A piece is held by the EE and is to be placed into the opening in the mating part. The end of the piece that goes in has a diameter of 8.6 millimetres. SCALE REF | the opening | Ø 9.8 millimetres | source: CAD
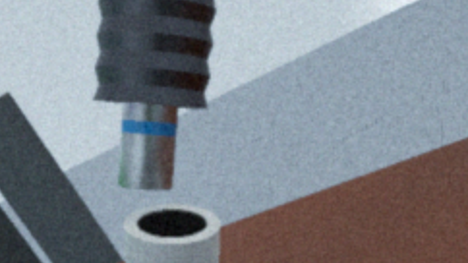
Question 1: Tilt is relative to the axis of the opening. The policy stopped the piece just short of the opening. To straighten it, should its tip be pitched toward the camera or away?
Its tip should be pitched away from the camera.
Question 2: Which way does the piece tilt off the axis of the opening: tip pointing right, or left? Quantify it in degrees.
4.8° left
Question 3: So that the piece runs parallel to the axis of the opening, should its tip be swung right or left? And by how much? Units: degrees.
4.8° right
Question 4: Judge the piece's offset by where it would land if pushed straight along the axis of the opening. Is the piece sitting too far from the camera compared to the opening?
Yes
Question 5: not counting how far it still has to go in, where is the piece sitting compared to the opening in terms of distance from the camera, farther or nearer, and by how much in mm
farther, 11 mm
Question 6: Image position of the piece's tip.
(145, 187)
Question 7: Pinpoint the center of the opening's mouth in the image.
(172, 222)
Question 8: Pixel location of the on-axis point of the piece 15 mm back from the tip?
(151, 88)
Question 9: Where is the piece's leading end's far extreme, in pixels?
(144, 185)
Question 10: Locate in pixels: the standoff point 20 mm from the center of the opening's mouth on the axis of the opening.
(172, 81)
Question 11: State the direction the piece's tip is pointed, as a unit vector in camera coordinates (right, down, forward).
[-0.08, 0.97, 0.22]
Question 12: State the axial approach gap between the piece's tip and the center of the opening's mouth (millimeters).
1
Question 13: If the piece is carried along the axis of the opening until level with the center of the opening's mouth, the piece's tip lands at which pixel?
(145, 195)
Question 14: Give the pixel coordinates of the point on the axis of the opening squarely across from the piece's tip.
(172, 214)
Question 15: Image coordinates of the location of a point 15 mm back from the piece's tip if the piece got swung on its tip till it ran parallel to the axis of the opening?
(143, 90)
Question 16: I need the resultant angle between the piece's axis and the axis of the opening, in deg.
16.6
